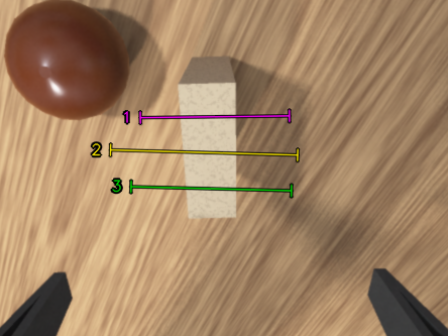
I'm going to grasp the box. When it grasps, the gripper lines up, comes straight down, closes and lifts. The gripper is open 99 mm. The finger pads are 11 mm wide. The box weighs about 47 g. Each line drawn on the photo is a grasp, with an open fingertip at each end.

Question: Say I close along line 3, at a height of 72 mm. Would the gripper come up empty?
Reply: No.
